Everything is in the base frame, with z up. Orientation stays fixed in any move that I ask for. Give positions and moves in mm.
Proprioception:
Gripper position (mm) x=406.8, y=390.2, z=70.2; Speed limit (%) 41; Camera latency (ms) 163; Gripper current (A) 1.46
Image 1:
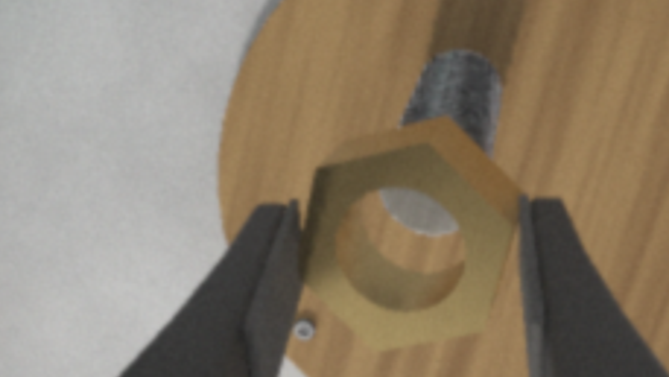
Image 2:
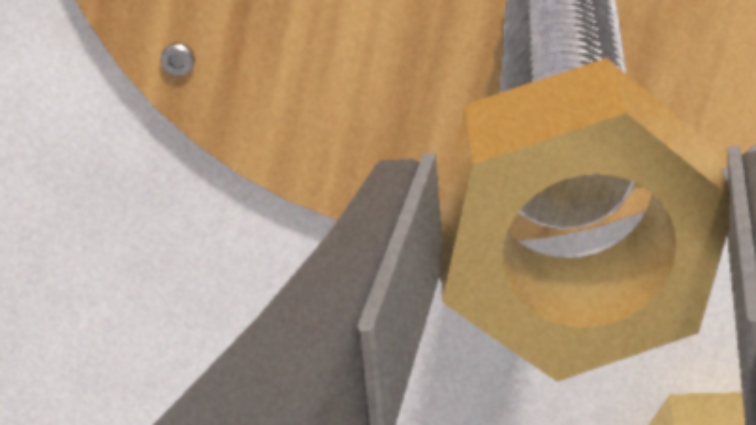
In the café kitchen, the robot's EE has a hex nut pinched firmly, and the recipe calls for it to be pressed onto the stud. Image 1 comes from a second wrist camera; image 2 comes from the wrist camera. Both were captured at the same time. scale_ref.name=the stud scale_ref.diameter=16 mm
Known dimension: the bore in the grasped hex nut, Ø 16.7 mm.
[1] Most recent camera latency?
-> 163 ms

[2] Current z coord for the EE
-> 70.2 mm
